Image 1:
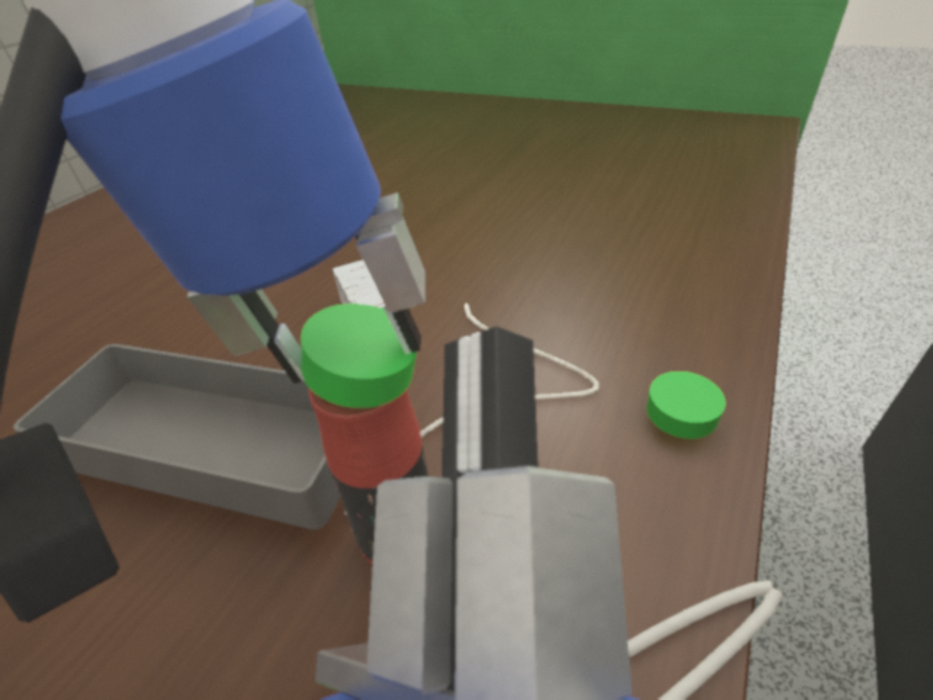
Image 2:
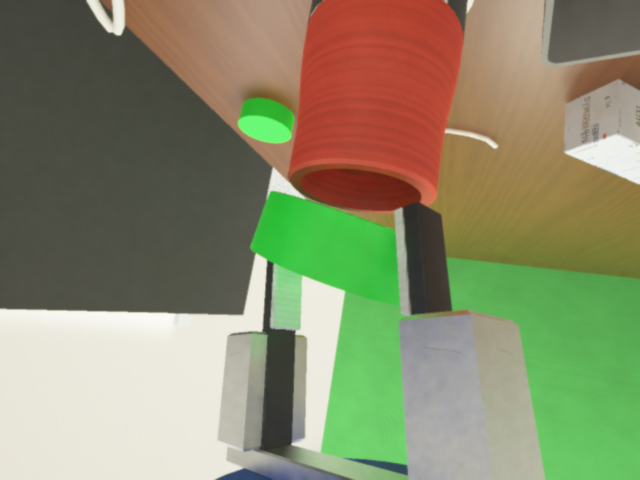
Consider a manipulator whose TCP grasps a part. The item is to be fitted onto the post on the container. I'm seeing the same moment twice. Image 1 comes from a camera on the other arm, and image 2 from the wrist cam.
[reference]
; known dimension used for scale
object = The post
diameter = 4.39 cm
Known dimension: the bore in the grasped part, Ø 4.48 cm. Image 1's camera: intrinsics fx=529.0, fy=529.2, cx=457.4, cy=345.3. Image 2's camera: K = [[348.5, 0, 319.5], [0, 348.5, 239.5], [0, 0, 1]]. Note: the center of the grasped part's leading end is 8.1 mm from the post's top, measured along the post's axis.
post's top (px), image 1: x=356, y=380
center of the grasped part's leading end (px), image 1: x=358, y=367
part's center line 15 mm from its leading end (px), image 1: x=360, y=342
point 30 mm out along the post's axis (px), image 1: x=342, y=329
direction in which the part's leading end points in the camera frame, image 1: [-0.19, 0.75, 0.63]
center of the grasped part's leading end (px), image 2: x=348, y=219
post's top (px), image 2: x=359, y=192
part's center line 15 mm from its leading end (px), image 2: x=331, y=266
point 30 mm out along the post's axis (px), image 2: x=344, y=293
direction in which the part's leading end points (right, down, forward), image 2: [0.33, -0.94, -0.03]
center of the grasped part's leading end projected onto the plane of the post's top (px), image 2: x=352, y=193
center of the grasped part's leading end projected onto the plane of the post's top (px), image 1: x=361, y=380
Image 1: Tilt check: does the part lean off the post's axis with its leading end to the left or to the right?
left
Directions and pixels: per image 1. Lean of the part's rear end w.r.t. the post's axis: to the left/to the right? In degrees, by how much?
right, 15°
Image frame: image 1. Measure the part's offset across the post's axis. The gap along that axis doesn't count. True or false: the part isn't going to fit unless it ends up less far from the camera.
False
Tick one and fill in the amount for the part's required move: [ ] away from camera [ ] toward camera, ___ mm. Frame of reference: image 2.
Toward camera, 1.3 mm
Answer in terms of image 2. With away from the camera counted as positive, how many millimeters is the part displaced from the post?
1.3 mm
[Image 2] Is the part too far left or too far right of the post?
left
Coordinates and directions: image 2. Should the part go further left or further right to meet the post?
right
